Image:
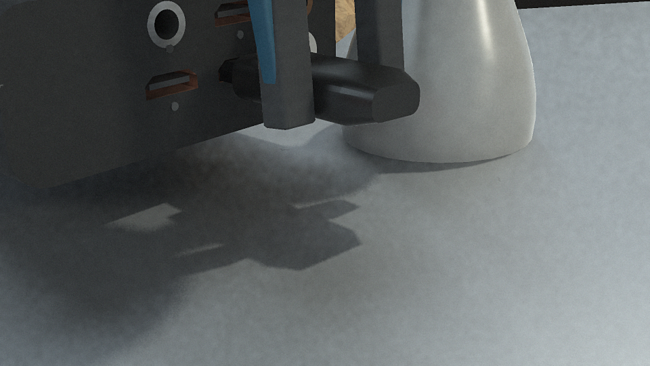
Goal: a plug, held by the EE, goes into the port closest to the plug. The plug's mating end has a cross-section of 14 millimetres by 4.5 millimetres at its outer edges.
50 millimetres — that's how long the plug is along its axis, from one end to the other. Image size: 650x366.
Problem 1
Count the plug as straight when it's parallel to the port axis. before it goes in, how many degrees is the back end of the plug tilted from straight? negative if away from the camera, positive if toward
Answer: +3°
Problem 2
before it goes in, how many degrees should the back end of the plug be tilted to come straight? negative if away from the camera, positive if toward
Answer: -3°
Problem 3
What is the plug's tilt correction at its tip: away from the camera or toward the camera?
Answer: The tip needs 3° toward the camera.
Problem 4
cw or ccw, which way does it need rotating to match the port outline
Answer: ccw
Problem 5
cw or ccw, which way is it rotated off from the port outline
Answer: cw
